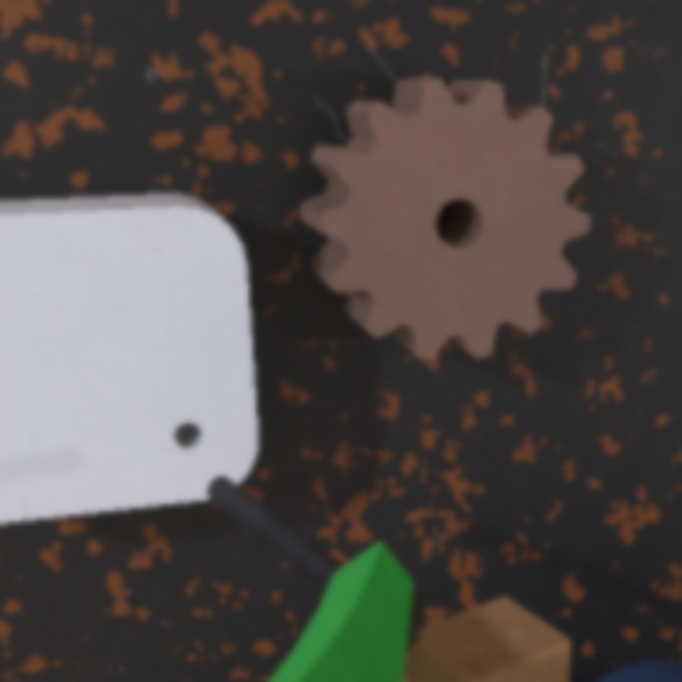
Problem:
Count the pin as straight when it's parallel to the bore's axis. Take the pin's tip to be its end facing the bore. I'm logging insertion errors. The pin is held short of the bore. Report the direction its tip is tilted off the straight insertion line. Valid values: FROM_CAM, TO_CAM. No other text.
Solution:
TO_CAM

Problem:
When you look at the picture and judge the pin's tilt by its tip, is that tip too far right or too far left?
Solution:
The tip is too far left.

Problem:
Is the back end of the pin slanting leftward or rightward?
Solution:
It slants rightward.

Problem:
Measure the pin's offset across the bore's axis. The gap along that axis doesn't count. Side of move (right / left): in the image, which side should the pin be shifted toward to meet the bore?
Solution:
Left

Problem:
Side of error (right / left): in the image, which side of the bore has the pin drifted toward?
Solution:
Right

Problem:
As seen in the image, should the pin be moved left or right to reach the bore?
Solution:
Left

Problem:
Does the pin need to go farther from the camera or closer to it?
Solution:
Closer to the camera, by 3.3 mm.

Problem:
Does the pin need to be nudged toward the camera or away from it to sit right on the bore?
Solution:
Toward it

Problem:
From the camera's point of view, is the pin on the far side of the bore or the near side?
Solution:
The far side
